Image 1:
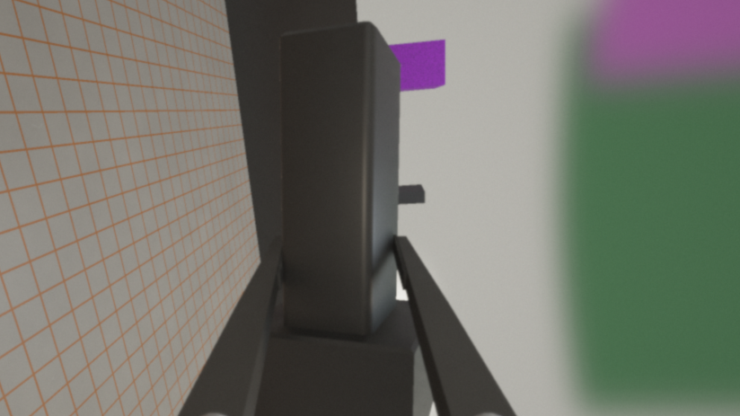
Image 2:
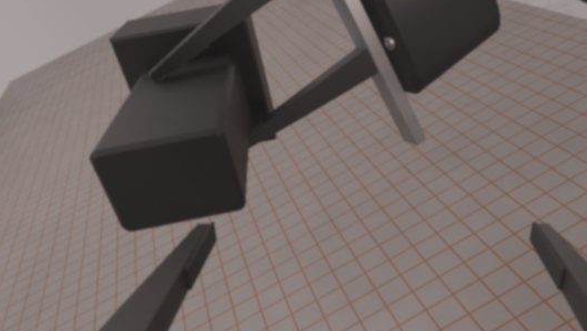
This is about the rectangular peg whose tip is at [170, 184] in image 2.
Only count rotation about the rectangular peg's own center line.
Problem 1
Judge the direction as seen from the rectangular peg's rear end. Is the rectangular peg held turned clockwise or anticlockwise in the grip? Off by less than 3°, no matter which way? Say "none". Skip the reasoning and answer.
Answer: anticlockwise
